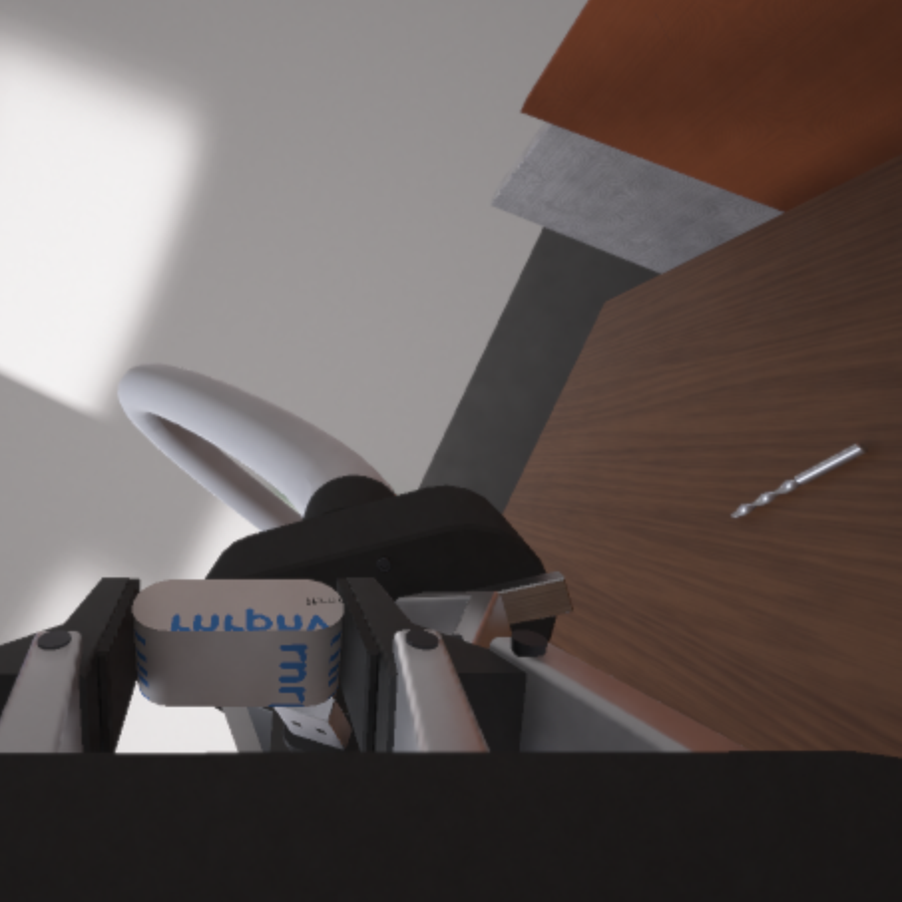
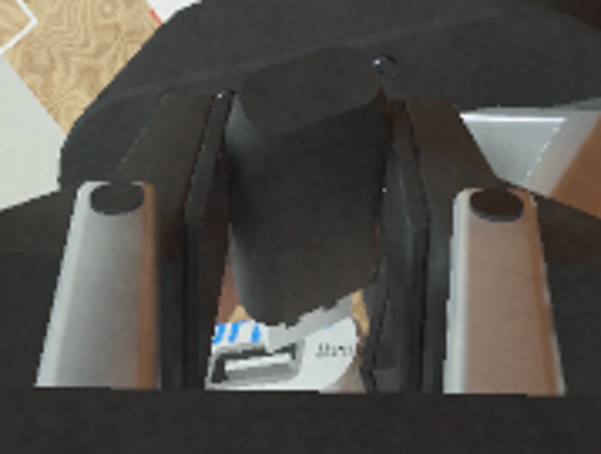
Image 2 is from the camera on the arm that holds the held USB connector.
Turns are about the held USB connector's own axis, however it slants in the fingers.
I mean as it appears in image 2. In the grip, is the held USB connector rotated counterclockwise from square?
Yes
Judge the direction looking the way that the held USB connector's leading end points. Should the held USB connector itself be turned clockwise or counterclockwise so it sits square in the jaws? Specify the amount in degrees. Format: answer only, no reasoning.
24.9° clockwise
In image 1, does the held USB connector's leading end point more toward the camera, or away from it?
Toward
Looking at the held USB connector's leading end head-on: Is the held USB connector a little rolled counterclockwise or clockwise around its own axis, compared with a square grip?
Clockwise
